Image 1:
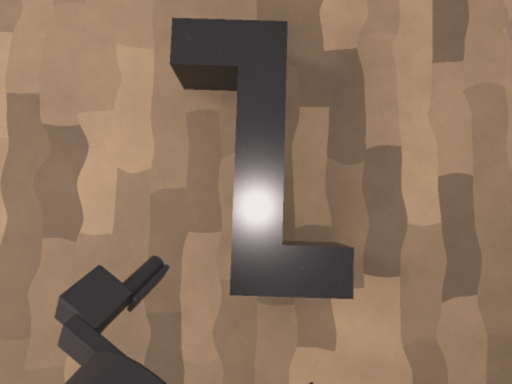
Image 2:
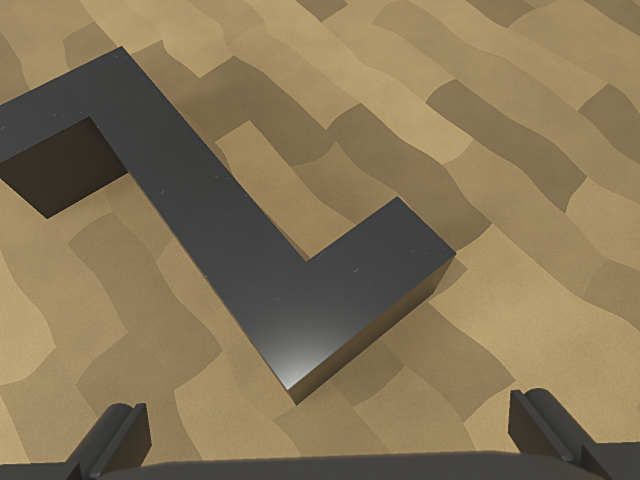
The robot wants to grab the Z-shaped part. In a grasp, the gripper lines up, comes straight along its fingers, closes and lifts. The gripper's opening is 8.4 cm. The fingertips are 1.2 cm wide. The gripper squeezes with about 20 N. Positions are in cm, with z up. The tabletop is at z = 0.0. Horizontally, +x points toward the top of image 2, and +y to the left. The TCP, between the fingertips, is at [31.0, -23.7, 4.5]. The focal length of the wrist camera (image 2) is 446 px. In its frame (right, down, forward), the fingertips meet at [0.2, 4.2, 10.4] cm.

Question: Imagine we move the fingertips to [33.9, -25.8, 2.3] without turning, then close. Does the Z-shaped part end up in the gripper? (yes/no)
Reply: no

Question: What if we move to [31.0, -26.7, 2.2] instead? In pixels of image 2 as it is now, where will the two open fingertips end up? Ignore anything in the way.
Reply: [286, 430] and [588, 419]

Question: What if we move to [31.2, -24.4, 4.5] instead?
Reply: [180, 416] and [536, 403]
